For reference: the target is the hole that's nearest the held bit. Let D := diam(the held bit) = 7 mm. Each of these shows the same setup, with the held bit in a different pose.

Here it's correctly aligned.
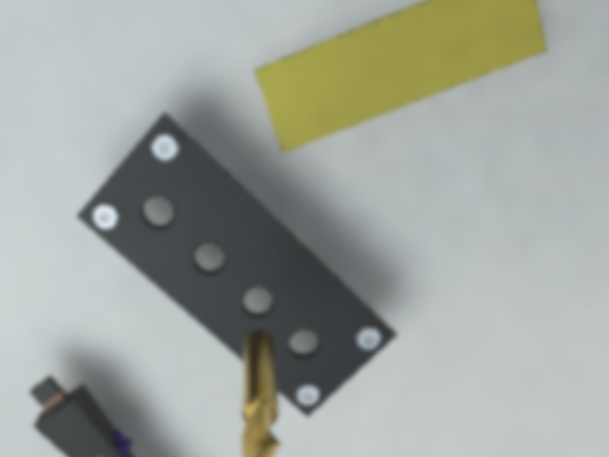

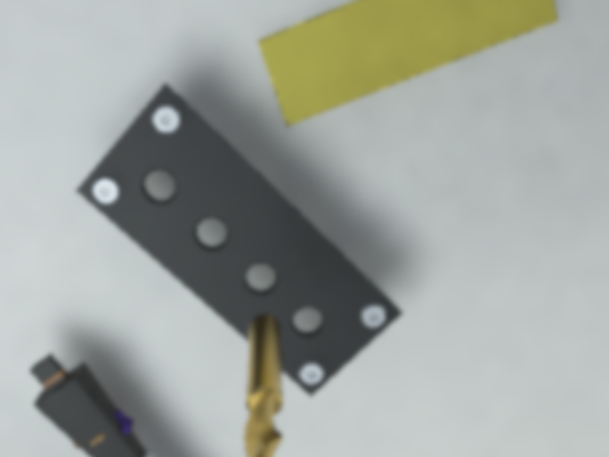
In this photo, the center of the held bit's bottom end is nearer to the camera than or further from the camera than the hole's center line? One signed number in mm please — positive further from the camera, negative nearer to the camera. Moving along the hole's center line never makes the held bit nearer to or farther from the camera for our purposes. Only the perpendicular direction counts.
2.0

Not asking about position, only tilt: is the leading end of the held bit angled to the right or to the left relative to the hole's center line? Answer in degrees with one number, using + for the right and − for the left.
1

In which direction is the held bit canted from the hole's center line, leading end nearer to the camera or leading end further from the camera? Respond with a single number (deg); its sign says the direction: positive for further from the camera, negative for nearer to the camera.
-2

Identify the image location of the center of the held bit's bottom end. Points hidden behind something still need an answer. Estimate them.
(264, 327)

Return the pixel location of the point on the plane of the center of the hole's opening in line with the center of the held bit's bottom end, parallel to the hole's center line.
(263, 286)

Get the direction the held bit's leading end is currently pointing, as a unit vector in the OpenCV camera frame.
[0.03, -0.48, 0.88]

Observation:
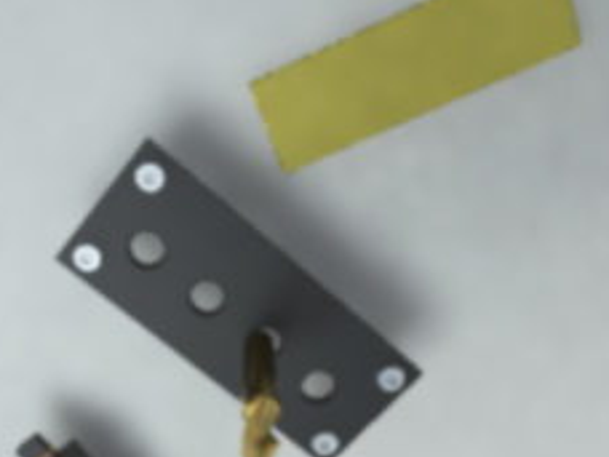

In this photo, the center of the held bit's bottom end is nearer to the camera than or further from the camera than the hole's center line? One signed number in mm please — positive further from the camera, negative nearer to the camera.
-1.1

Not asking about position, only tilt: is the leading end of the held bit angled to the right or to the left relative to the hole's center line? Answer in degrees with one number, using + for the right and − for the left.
0

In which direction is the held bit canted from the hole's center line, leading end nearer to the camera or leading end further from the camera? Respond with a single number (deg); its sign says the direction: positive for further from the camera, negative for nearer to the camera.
0

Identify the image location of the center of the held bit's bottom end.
(259, 343)

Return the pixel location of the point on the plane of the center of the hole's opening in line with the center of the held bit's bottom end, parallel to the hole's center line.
(258, 339)

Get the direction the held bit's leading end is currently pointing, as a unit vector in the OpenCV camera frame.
[0.02, -0.43, 0.90]

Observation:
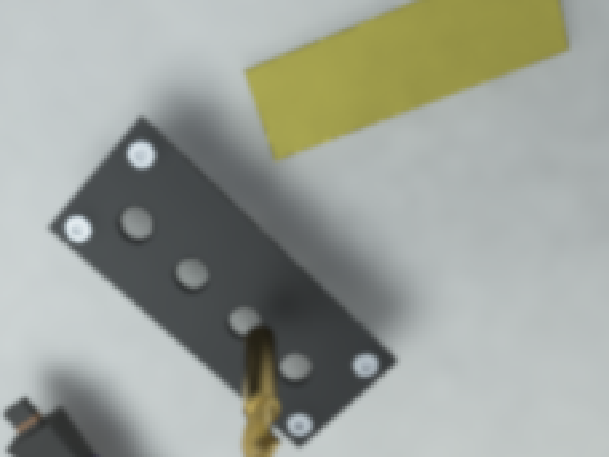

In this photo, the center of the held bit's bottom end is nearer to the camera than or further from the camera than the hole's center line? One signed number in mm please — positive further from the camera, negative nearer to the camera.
-0.7

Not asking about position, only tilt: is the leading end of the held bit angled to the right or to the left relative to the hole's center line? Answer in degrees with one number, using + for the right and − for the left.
-3

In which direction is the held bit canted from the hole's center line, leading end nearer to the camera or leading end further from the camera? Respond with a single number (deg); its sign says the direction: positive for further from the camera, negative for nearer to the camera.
-1

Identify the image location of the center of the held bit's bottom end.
(260, 338)

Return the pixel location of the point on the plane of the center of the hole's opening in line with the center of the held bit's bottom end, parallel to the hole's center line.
(262, 323)

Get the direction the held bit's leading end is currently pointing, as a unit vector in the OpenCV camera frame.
[0.02, -0.45, 0.89]
